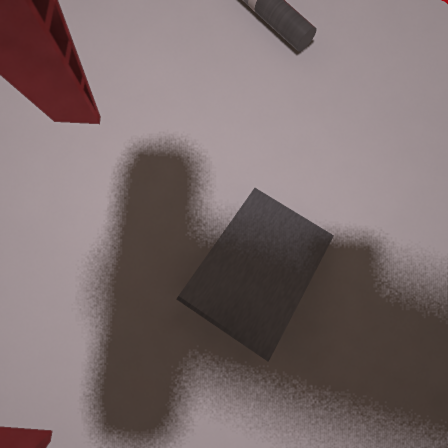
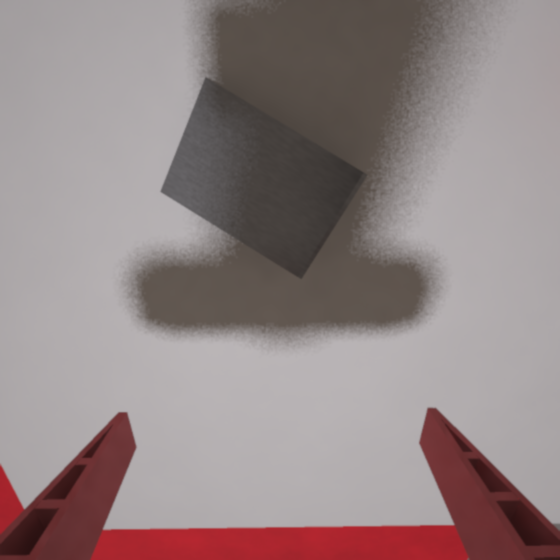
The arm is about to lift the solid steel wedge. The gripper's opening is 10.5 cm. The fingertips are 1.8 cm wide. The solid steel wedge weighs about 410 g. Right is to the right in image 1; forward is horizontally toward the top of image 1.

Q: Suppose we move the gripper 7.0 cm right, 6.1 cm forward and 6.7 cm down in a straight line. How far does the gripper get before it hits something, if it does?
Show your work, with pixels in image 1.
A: Path of the gripper's tip: (53, 261) to (243, 167)
Height above the table: 7.5 cm to 0.7 cm
After 9.5 cm, a finger hits the solid steel wedge at (199, 279).
Answer: About 9.5 cm
